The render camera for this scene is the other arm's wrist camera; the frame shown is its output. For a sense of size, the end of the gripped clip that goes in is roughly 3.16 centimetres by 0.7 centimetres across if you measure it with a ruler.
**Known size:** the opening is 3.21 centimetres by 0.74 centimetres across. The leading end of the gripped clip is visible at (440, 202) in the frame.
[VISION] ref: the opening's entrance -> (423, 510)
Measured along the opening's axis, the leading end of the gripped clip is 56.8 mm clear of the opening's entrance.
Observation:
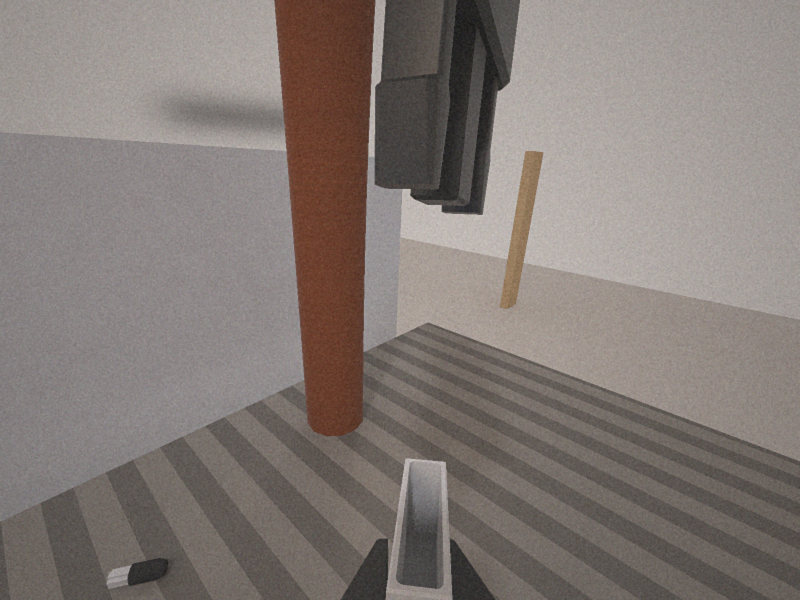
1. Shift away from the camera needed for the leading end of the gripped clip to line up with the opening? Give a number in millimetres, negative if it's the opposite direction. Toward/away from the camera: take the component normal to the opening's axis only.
+7.5

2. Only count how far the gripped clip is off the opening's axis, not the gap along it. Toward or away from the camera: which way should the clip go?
Away from the camera

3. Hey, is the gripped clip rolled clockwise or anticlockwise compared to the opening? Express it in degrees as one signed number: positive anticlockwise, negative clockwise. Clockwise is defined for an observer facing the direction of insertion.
-18.3

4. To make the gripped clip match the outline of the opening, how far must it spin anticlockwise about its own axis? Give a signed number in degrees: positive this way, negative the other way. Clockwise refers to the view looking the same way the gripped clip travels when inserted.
+18.3

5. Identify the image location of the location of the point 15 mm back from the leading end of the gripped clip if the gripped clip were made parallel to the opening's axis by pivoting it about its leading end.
(446, 88)

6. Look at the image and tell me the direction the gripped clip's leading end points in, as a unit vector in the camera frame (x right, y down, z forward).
[-0.08, 0.98, 0.19]

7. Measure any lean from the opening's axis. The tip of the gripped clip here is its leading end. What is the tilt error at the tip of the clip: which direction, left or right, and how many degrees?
Left, 2.5°

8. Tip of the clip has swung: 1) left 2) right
1

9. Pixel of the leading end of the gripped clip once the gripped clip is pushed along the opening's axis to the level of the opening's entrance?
(421, 541)

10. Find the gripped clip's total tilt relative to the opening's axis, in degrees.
2.5
